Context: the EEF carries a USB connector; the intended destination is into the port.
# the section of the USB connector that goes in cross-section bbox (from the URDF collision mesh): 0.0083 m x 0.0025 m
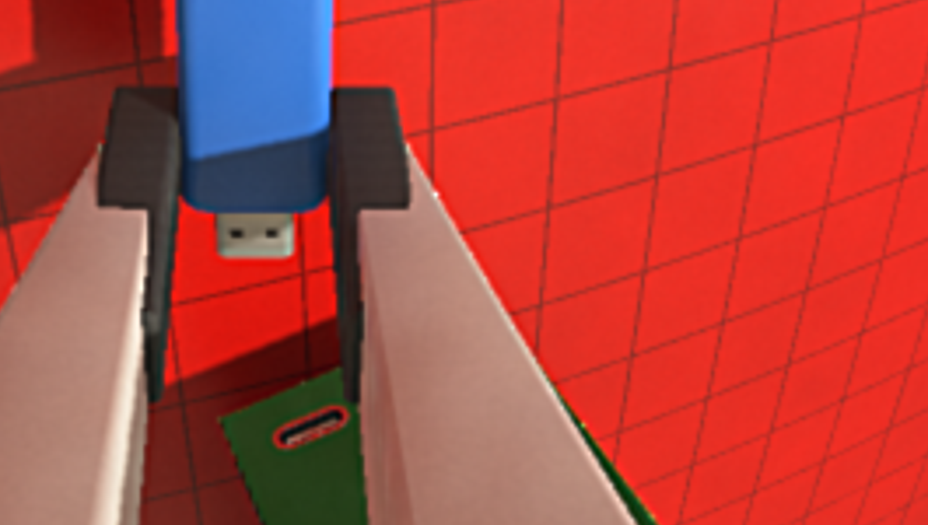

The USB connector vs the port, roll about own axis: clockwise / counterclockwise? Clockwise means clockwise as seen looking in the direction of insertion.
clockwise
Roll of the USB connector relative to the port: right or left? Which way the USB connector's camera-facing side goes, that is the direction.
left
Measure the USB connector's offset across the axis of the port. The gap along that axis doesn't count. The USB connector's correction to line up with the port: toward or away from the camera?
Away
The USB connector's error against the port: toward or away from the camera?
Toward
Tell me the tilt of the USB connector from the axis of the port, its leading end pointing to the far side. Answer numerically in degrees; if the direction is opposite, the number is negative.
-2
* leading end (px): (254, 251)
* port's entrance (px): (310, 427)
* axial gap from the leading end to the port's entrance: 33.2 mm
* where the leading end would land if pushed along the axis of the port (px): (326, 442)
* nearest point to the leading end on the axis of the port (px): (238, 236)
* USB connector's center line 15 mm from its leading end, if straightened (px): (215, 142)
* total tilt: 16 degrees
